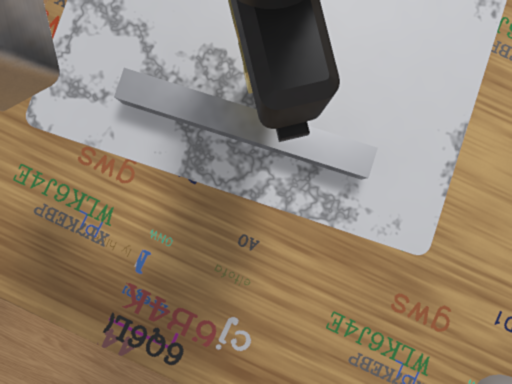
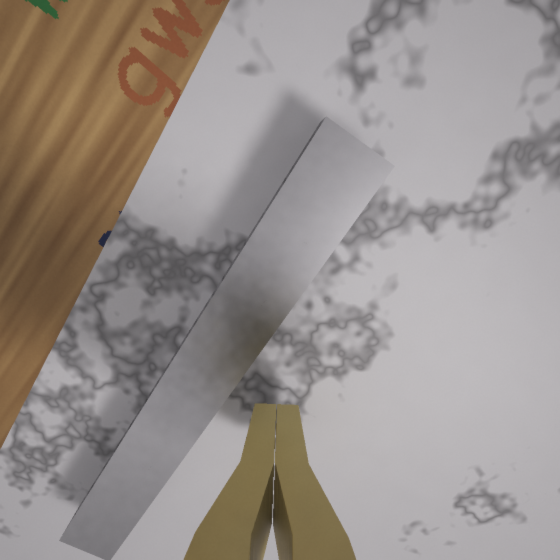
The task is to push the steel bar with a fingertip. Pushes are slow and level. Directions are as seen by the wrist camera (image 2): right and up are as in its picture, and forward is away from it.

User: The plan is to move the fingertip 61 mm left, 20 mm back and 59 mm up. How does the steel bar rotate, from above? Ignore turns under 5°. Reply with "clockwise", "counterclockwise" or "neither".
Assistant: counterclockwise

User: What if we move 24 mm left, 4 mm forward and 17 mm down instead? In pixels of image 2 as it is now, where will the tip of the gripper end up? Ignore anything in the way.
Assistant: [209, 474]

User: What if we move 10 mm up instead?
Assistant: [275, 403]
